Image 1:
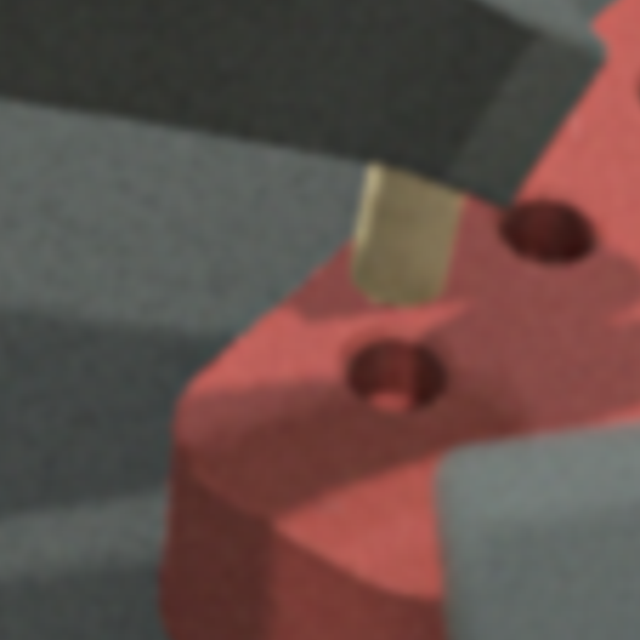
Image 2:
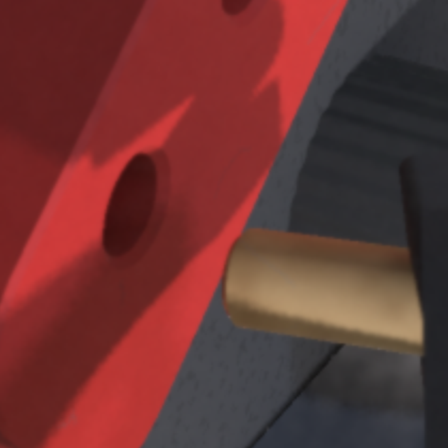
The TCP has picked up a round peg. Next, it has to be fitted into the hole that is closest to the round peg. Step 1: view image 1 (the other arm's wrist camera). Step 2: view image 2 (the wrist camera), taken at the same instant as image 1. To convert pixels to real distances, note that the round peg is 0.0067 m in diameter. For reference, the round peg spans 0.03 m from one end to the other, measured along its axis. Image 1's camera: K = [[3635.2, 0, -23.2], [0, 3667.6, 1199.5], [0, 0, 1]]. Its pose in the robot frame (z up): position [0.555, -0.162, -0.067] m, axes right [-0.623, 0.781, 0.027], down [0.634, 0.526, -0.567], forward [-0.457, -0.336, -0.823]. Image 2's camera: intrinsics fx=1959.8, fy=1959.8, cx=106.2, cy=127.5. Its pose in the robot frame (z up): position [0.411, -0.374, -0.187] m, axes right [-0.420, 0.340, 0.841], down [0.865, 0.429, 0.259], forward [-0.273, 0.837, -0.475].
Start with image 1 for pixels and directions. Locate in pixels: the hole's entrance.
(398, 366)

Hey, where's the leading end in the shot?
(395, 285)

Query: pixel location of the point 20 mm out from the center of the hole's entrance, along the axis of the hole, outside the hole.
(435, 141)

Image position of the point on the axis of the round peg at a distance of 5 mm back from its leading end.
(408, 222)

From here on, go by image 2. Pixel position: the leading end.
(238, 276)

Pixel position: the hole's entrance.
(137, 207)

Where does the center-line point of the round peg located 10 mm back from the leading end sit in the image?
(381, 297)

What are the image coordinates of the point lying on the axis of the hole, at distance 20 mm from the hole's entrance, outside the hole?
(401, 294)

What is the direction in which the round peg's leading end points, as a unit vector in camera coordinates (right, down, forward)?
[-0.89, -0.10, 0.45]

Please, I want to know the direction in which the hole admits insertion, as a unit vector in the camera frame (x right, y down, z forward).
[-0.84, -0.26, 0.47]

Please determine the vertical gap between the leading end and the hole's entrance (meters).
0.0091

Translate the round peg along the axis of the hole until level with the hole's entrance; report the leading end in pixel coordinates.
(123, 237)

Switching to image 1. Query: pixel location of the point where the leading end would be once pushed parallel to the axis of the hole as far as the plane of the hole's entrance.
(380, 384)

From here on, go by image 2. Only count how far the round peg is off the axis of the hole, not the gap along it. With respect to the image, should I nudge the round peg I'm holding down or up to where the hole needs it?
up

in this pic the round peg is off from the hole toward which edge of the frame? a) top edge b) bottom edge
b

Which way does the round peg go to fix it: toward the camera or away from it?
Away from the camera, 0.6 mm.

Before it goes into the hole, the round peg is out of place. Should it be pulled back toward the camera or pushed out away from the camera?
Pushed out

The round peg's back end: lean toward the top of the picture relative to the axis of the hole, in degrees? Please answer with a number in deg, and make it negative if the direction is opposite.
10

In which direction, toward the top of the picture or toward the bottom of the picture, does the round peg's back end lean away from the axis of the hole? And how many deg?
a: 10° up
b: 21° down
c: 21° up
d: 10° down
a
